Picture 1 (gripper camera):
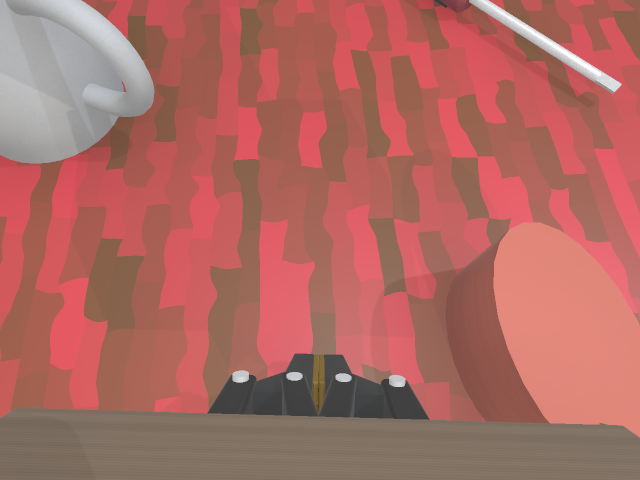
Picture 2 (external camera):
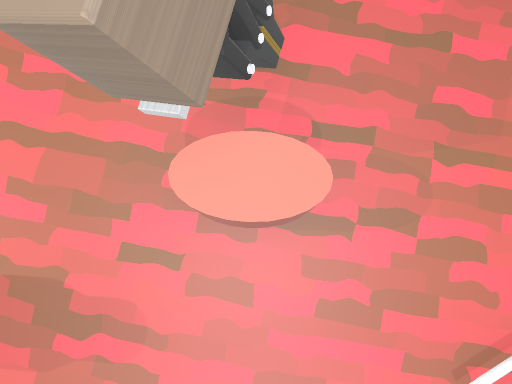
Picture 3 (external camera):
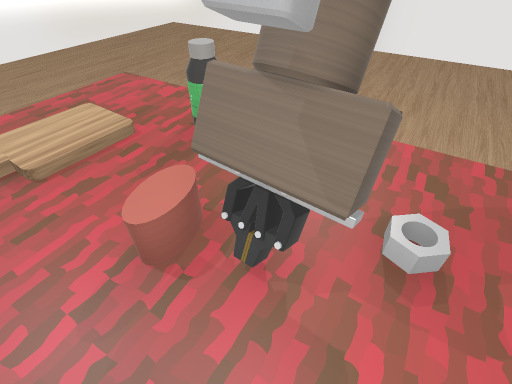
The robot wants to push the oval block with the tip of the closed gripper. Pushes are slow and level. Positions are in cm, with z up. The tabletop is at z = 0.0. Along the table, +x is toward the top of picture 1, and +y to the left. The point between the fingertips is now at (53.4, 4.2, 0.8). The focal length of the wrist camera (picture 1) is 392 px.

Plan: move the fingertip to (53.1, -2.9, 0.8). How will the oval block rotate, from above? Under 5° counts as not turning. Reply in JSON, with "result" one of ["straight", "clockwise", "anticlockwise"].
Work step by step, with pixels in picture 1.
The push goes from (318, 382) to (523, 392).
In picture 1, it goes mostly right.
The center of mass is at (532, 344). Projected to the push's height, it's at (511, 348).
The push's line passes below the center of mass.
Pushing right, below the center of mass, turns it counterclockwise.
Answer: {"result": "anticlockwise"}

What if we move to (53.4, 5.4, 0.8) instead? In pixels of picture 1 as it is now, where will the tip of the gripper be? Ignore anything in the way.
(284, 382)
